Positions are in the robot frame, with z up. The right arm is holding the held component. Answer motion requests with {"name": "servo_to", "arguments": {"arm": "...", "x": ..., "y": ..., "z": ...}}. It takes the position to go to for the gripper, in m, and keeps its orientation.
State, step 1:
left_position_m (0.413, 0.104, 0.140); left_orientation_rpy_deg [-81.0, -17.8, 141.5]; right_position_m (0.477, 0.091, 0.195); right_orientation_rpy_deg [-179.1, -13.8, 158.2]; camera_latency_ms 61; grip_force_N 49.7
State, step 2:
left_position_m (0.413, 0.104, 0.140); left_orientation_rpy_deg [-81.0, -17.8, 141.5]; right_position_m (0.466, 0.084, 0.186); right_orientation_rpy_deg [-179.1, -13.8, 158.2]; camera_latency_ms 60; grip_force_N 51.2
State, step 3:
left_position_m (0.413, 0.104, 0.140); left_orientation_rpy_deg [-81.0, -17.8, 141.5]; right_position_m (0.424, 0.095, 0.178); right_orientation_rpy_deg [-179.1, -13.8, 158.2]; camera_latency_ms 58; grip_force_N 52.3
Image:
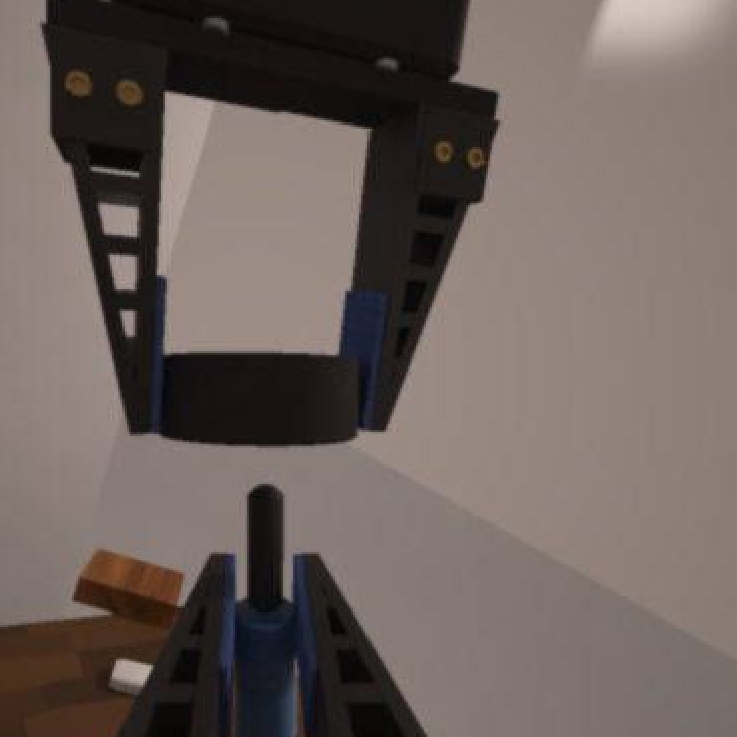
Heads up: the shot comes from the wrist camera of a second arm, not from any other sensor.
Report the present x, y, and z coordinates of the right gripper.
(0.424, 0.095, 0.178)
